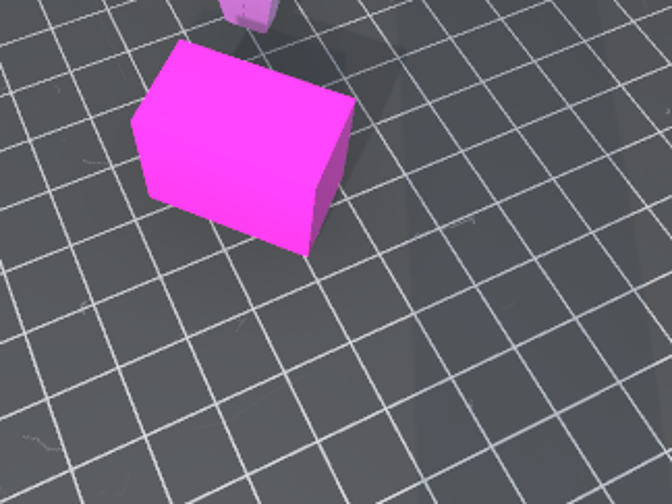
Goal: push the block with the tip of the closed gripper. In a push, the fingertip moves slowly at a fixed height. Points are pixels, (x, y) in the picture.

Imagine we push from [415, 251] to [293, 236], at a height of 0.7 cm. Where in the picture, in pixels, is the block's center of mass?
[245, 151]

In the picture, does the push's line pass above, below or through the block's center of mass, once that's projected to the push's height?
Below it

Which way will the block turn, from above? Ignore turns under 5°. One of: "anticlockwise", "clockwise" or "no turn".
clockwise
